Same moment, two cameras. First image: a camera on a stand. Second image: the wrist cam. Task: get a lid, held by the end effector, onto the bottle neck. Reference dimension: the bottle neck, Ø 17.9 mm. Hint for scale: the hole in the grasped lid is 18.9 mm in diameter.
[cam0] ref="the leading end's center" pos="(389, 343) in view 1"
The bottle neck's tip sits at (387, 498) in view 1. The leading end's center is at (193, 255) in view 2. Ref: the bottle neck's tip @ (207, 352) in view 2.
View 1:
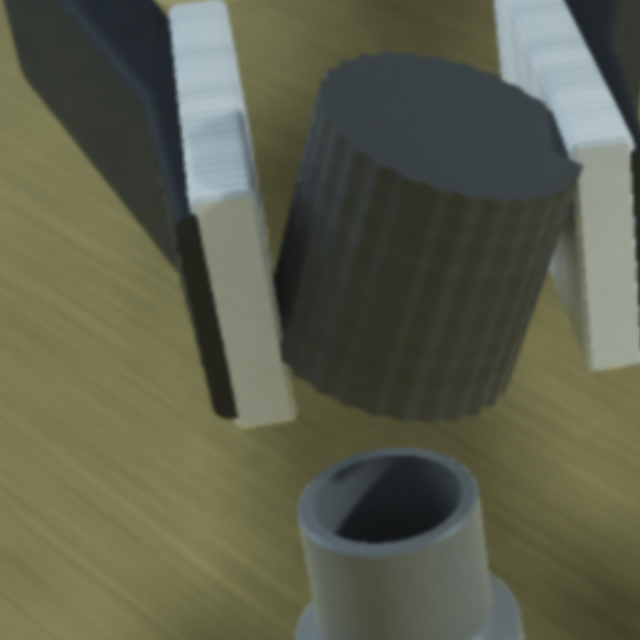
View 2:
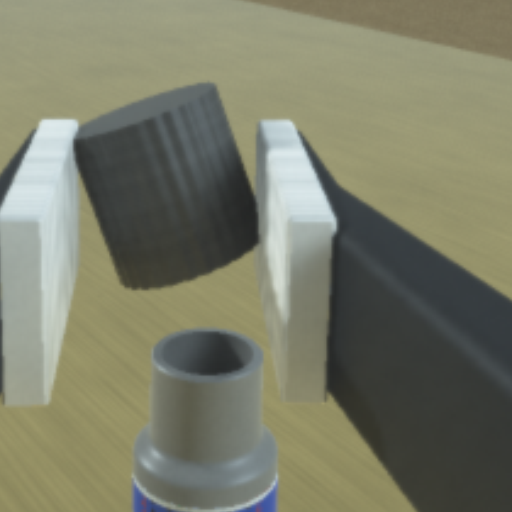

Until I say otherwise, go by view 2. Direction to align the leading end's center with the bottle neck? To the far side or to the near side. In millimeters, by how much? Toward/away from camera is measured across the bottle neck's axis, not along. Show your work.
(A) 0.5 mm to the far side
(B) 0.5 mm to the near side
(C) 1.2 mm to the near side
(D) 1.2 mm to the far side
View 2: leading end at (193, 255), bottle neck at (207, 352)
View 1: leading end at (389, 343), bottle neck at (387, 498)
Let g be the gap along the axis, d the offset away from view 2's camera, and s the offset to the right in view 2
s ≈ -2.4 mm
In view 2 it looks 14.4 mm out along the axis: 0.89 g + 0.46 d = 14.4
In view 1 it looks 14.3 mm out along the axis: 0.81 g - 0.58 d = 14.3
Solving: g = 16.8 mm, d = -1.2 mm
=> D
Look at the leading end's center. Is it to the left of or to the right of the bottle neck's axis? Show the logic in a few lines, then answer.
Leading end at (193, 255), bottle neck at (207, 352)
Gap along the axis ≈ 16.9 mm
Pushed straight on, it lands at (191, 355)
Its miss has a component of 15.4 px left
Scale that way ≈ 6.34 px/mm
Offset = 15.4 / 6.34 = 2.4 mm
=> left
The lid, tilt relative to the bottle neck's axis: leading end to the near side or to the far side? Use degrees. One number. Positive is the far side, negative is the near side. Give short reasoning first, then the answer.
If it were straight, the lid would be seen about 68° from end-on
It's seen about 74° from end-on
Its upper end leans 74 - 68 = 6° to the far side, so its leading end points to the near side
=> -6
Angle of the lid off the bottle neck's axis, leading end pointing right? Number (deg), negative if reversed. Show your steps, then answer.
Leading end at (193, 255)
20 mm back along its center line: (149, 133)
If it were straight, that would be at (195, 129)
The difference has a component of 45.8 px left
At about 6.69 px/mm, that's 45.8 / 6.69 = 6.8 mm
Its upper end leans asin(6.8 / 20) = 20° that way, so its leading end points right
=> 20
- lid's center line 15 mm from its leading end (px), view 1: (428, 209)
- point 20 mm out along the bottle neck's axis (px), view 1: (360, 324)
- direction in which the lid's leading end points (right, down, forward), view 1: [-0.31, 0.73, 0.60]
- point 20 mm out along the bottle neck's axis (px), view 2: (209, 233)
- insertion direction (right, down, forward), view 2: [-0.02, 0.97, 0.24]
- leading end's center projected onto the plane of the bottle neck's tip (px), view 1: (411, 487)
